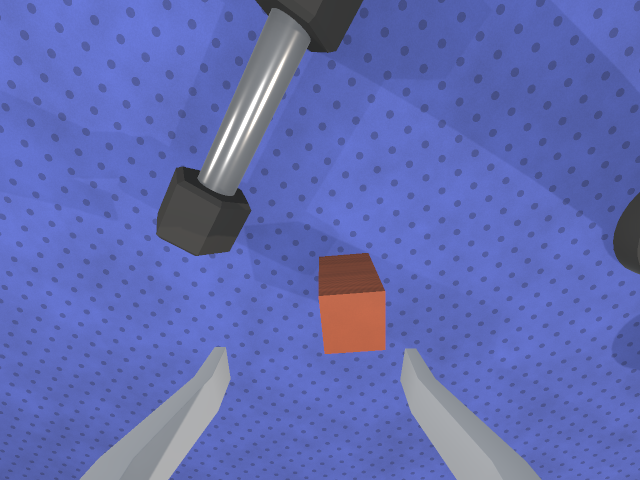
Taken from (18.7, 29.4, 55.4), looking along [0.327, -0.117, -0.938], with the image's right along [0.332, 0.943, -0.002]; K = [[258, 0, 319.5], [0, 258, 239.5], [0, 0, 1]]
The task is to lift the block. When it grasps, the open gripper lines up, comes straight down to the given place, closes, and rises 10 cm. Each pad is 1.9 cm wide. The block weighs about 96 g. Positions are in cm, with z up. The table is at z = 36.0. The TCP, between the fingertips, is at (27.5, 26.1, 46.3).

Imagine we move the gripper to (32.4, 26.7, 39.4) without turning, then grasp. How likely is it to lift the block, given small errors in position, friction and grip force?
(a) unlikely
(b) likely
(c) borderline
c

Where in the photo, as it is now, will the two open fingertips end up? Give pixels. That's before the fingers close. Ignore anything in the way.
(294, 335) and (398, 336)

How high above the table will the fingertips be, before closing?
3.4 cm
